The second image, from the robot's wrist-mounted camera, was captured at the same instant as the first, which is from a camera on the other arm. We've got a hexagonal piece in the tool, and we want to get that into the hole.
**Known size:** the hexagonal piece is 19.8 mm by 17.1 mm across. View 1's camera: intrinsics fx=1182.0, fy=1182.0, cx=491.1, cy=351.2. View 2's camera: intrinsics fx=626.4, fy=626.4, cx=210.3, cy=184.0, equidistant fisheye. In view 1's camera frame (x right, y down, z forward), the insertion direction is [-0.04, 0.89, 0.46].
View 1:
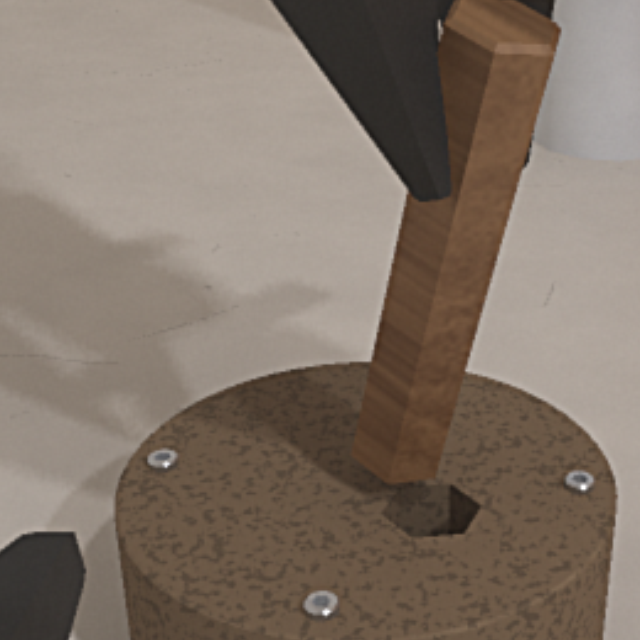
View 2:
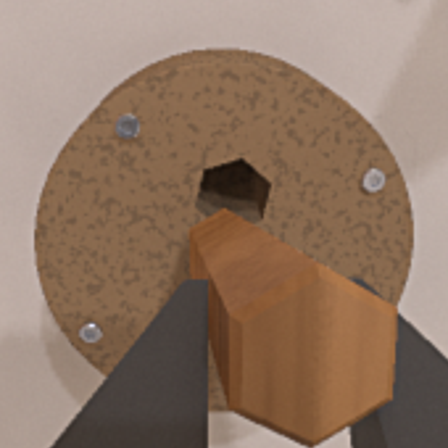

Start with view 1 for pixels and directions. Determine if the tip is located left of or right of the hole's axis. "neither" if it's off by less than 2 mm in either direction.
Left
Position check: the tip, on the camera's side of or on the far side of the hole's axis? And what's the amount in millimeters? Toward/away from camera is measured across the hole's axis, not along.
Far side, 9.0 mm
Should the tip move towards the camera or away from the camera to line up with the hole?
Towards
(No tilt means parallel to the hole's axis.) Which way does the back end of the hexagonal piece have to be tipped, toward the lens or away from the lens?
Away from the lens
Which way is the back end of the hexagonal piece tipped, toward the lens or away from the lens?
Toward the lens
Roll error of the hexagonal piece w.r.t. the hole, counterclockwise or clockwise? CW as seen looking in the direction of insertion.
Counterclockwise
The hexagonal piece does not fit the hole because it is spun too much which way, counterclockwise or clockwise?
counterclockwise
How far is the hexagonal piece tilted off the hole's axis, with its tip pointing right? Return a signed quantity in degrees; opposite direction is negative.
-10.1
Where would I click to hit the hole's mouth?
(431, 509)
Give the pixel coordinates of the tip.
(397, 454)
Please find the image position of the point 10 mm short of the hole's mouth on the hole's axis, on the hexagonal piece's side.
(432, 466)
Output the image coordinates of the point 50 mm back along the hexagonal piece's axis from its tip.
(447, 253)
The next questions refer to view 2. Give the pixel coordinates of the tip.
(223, 248)
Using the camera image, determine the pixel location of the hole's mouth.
(233, 195)
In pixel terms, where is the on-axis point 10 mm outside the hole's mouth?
(235, 209)
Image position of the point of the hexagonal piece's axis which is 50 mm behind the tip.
(253, 284)
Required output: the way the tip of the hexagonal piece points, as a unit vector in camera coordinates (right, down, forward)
[-0.08, -0.02, 1.00]
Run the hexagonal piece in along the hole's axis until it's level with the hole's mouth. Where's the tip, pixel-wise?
(222, 237)
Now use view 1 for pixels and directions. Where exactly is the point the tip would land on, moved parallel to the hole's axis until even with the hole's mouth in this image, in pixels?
(397, 484)
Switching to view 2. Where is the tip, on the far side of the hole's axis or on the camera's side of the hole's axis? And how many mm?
Far side, 10.6 mm
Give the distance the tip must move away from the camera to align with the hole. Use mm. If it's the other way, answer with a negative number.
-10.6
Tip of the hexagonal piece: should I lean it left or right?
Right.
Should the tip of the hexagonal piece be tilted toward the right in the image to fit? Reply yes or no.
yes
